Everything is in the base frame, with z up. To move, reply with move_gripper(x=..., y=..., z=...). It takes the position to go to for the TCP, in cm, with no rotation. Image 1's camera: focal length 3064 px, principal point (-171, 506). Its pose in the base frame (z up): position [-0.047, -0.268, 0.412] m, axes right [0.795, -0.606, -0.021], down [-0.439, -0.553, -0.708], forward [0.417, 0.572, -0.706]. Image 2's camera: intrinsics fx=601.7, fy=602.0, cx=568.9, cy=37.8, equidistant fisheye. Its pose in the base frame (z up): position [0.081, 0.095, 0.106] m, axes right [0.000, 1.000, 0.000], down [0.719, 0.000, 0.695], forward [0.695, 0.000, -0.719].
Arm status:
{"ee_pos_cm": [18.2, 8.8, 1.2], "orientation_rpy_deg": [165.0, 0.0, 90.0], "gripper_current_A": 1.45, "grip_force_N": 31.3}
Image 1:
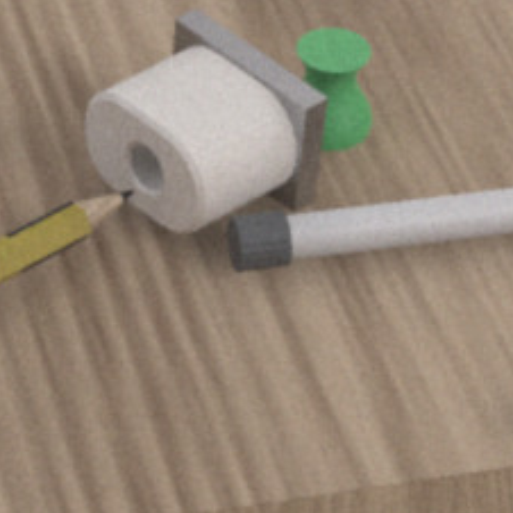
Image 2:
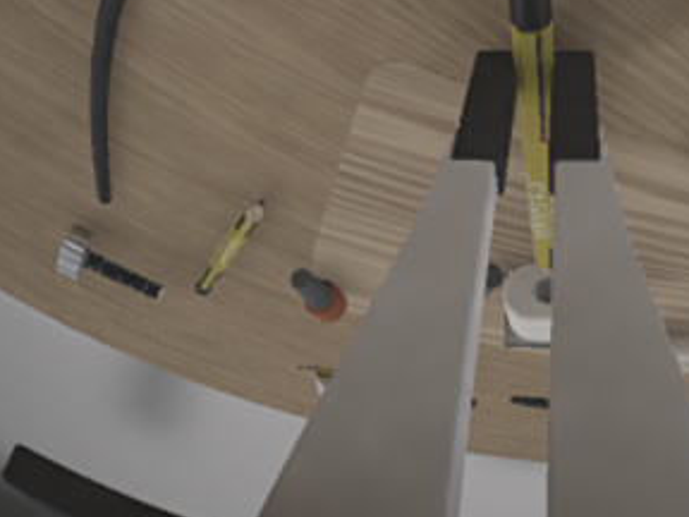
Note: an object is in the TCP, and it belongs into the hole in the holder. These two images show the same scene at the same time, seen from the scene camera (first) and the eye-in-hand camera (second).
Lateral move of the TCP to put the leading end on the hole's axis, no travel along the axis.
move_gripper(x=18.2, y=8.8, z=1.7)
